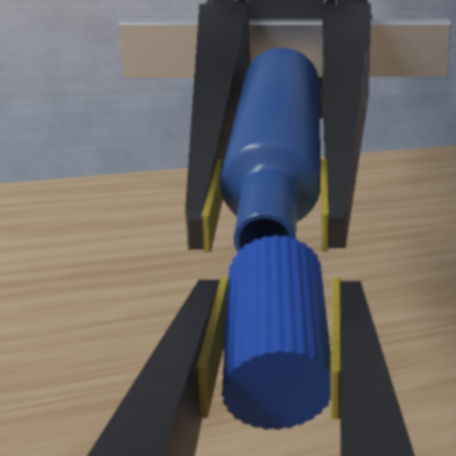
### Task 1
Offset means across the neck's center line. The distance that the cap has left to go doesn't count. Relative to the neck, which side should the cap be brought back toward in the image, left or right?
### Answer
Left
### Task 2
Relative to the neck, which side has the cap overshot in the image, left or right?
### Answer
Right
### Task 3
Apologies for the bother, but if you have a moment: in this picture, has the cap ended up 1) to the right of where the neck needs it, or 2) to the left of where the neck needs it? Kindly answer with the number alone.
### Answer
1
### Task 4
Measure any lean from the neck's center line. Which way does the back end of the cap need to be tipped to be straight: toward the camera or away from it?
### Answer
The back end needs to be tipped toward the camera.
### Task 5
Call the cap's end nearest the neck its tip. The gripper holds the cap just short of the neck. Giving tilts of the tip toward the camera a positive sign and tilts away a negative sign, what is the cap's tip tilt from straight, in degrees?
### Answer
+6°
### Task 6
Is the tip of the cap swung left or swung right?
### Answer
It's swung left.
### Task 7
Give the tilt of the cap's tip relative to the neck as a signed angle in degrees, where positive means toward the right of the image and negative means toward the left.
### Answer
-5°
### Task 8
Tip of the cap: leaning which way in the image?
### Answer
Left
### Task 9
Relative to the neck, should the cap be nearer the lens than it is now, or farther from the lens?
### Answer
Nearer
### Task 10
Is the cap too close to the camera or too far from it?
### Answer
Too far
